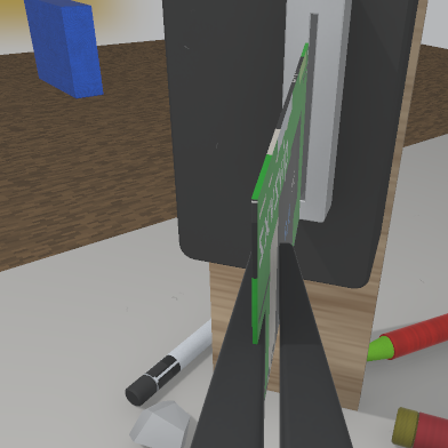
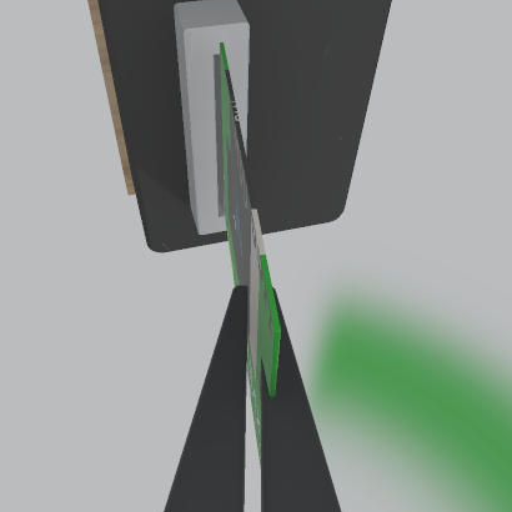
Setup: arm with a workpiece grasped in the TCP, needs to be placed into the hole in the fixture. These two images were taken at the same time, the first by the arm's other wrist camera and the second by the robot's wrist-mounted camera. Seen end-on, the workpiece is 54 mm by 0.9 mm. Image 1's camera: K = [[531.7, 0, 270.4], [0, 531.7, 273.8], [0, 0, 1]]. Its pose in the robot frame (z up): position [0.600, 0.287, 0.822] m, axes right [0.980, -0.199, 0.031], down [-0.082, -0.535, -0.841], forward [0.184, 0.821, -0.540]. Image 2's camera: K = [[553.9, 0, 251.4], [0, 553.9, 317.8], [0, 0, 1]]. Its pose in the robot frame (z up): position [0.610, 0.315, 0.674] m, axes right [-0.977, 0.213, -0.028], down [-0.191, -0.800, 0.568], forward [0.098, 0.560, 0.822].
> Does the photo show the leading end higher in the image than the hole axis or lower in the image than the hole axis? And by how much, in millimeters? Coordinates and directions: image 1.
lower, 5.5 mm
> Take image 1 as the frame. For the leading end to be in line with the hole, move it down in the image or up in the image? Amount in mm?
up, 5.5 mm
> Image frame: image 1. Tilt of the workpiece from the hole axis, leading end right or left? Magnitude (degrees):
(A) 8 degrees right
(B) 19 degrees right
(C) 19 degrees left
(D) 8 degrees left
D
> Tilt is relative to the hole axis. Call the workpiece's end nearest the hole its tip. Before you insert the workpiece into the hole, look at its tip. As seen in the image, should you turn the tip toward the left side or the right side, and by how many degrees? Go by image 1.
The right side, 8 degrees
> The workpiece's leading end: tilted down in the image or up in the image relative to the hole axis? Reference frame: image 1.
up
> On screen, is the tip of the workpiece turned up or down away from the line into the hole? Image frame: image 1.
up
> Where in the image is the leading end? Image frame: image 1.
(301, 139)
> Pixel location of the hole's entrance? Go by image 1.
(307, 116)
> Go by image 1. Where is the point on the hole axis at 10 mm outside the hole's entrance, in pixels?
(299, 125)
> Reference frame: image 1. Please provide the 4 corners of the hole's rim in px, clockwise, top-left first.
(310, 15), (317, 16), (304, 199), (298, 199)
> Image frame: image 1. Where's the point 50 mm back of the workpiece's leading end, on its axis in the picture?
(281, 228)
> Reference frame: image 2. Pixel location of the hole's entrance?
(220, 147)
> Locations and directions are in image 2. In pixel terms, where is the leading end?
(224, 143)
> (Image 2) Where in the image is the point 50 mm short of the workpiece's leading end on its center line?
(246, 276)
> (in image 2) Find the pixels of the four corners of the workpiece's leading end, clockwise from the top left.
(219, 47), (223, 47), (228, 215), (225, 216)
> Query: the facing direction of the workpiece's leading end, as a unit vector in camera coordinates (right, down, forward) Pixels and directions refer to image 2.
[-0.12, -0.77, 0.62]
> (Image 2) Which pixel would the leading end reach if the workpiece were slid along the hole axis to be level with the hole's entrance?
(220, 131)
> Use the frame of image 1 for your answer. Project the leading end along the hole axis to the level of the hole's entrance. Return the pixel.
(305, 134)
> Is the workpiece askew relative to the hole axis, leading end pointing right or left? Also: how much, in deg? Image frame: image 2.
right, 7 degrees
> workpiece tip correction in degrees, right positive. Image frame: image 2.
-7
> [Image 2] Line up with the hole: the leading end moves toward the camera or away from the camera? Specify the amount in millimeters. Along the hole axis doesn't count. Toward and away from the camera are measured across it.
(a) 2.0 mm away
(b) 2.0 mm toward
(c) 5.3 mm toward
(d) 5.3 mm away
d
